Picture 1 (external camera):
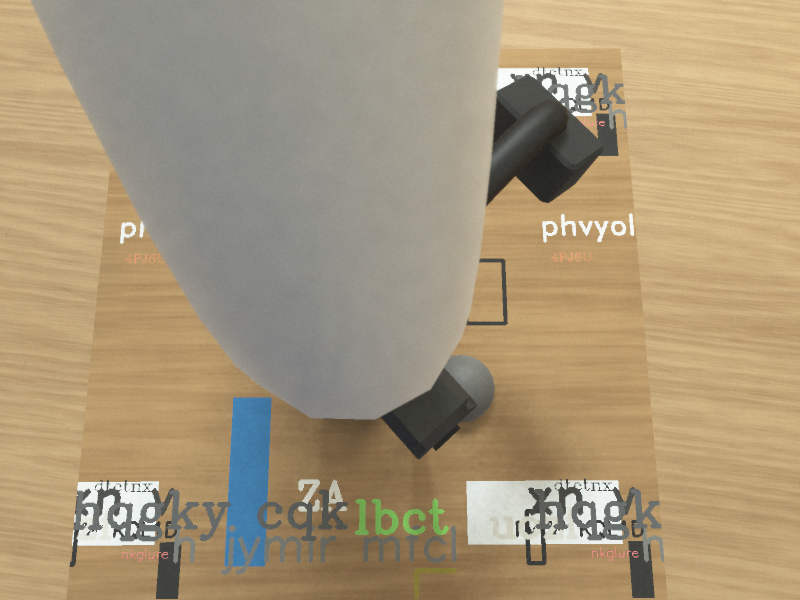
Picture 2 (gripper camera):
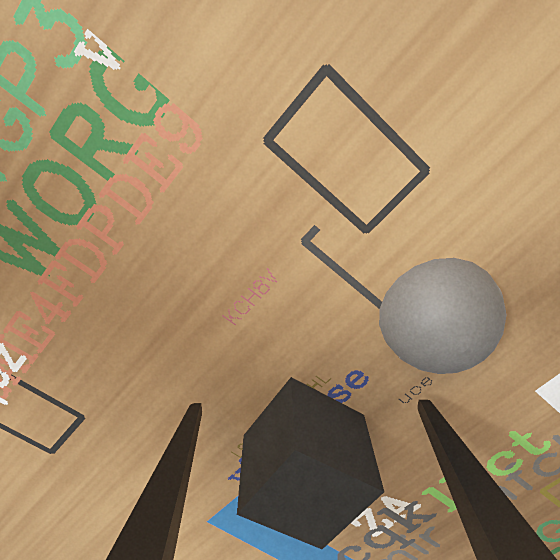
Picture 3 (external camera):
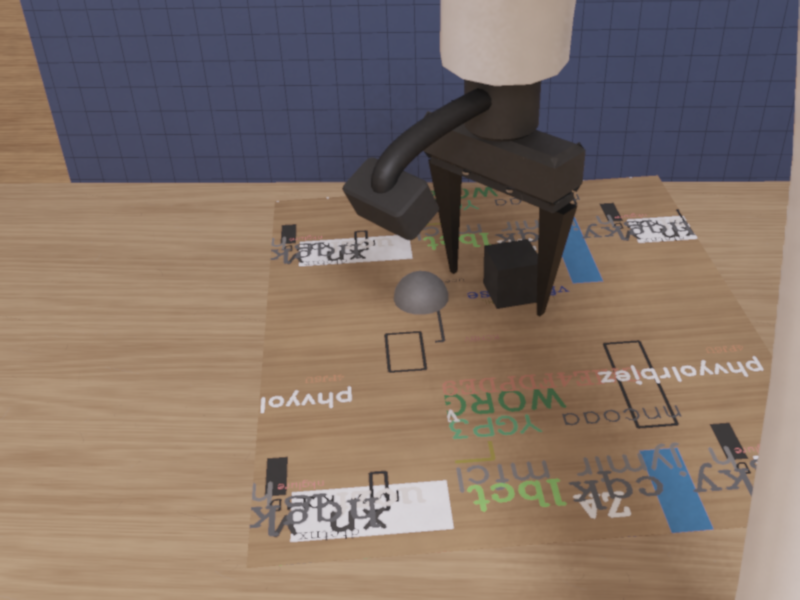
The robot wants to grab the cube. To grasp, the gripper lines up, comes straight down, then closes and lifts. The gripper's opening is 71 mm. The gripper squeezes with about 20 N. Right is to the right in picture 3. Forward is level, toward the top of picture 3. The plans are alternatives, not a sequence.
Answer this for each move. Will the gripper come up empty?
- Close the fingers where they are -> Yes
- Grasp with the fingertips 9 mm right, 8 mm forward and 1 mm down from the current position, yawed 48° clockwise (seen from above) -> No
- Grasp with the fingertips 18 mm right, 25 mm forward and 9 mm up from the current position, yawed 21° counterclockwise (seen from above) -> Yes
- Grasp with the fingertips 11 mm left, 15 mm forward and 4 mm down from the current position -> Yes
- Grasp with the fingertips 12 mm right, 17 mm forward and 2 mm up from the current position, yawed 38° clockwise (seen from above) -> No
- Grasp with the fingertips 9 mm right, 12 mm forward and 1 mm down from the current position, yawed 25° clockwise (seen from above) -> No
